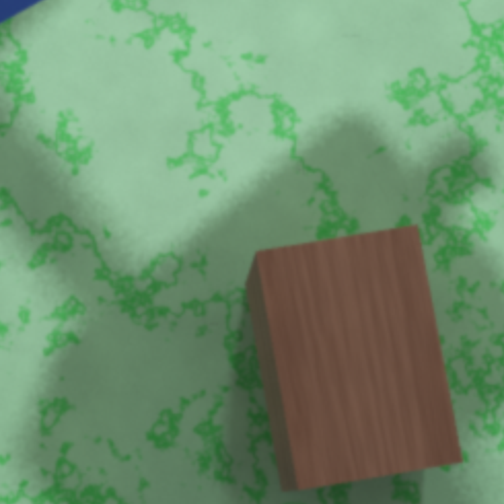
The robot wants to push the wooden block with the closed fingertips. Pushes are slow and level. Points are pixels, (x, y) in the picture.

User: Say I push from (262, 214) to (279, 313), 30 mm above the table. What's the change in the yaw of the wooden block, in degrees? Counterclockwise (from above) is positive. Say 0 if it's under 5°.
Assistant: 25

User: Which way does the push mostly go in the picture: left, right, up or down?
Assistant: down
